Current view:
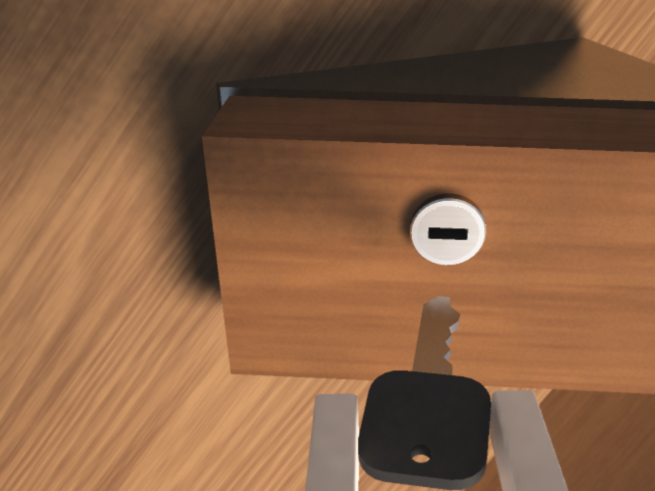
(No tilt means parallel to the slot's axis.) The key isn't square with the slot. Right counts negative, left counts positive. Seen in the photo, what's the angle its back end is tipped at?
7°

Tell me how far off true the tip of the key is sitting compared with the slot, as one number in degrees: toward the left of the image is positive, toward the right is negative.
-7°

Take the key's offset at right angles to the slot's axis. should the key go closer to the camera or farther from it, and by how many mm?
closer to the camera, 10.4 mm

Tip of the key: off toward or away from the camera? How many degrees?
Toward, 10°

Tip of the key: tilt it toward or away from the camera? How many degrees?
Away, 10°

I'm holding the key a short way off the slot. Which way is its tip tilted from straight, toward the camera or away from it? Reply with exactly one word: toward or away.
toward

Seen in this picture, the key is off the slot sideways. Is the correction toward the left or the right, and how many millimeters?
Toward the right, 1.7 mm

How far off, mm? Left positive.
1.7 mm

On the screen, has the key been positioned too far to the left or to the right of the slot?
It has been positioned too far to the left.
